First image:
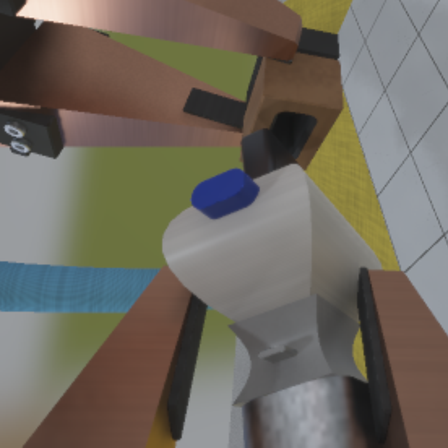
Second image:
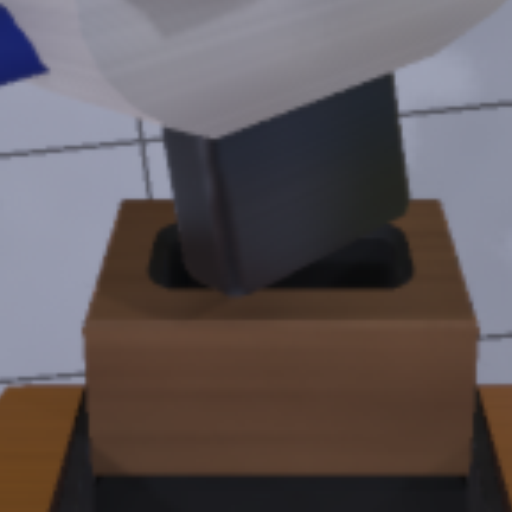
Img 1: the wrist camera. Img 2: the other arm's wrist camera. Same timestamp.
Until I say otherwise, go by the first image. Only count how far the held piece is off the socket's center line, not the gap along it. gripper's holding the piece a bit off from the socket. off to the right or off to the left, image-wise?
to the left
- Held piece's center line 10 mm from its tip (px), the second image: (285, 118)
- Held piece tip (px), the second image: (304, 240)
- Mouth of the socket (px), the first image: (287, 138)
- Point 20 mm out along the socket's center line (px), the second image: (280, 25)

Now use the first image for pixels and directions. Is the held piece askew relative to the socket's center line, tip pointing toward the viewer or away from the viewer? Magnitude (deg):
6.5 degrees away

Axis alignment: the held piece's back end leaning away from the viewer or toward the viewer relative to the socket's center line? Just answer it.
Toward
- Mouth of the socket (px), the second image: (280, 253)

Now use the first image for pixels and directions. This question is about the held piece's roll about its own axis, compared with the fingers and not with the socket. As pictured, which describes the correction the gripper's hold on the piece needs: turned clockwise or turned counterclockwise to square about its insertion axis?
It needs to be turned clockwise.

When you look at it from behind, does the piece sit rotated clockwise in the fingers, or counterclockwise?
counterclockwise

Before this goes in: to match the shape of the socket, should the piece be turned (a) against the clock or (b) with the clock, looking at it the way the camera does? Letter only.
b

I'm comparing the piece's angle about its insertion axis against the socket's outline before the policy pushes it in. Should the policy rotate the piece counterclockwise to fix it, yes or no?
No.

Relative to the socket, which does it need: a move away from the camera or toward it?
toward

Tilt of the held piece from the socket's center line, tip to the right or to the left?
Left

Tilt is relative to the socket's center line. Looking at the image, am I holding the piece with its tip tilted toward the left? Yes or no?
Yes
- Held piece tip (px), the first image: (271, 152)
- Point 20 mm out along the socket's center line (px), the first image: (284, 223)
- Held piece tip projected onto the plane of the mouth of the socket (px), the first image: (272, 140)
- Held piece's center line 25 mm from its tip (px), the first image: (289, 261)
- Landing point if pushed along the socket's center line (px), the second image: (303, 277)
